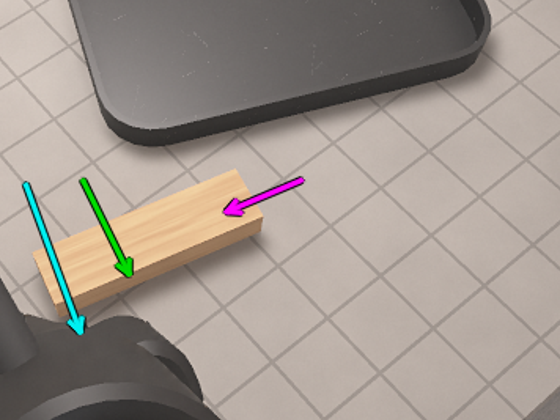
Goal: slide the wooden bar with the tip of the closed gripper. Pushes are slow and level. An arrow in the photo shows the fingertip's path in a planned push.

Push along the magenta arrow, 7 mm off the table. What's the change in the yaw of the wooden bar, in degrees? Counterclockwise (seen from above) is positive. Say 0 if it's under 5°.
0

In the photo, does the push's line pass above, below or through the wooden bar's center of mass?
Through it

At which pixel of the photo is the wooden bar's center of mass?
(149, 241)

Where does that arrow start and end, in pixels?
From (301, 180) to (226, 211)
